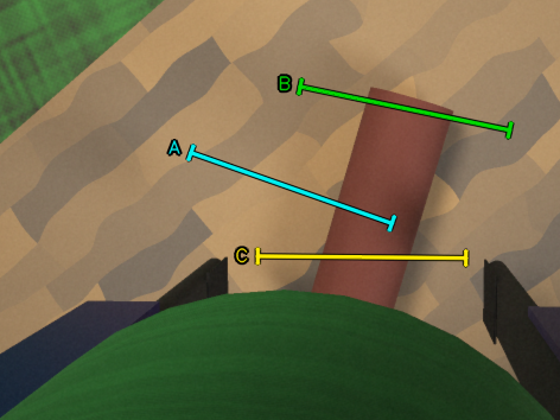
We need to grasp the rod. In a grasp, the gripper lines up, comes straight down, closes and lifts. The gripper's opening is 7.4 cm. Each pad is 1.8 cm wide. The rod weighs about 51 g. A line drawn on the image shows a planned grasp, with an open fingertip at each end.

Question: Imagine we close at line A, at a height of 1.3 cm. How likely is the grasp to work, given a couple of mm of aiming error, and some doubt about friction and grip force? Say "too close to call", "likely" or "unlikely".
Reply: unlikely
